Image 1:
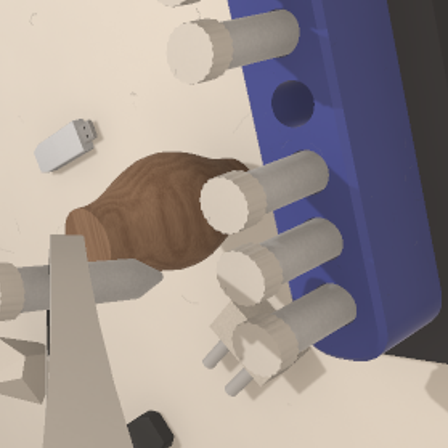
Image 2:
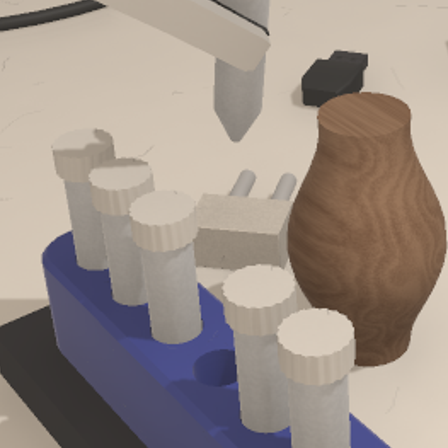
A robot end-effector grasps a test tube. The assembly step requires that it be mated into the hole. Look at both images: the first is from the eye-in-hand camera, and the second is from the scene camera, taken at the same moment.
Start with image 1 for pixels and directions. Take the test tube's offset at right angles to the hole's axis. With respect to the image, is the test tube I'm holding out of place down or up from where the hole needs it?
down

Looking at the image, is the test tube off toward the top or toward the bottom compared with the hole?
It's off toward the bottom of the image.

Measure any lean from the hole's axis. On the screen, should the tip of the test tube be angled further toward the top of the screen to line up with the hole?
Yes

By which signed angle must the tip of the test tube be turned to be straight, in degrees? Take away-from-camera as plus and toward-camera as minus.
-5°

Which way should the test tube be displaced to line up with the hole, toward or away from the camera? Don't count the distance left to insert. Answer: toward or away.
toward

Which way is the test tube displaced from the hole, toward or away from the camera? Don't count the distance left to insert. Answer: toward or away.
away
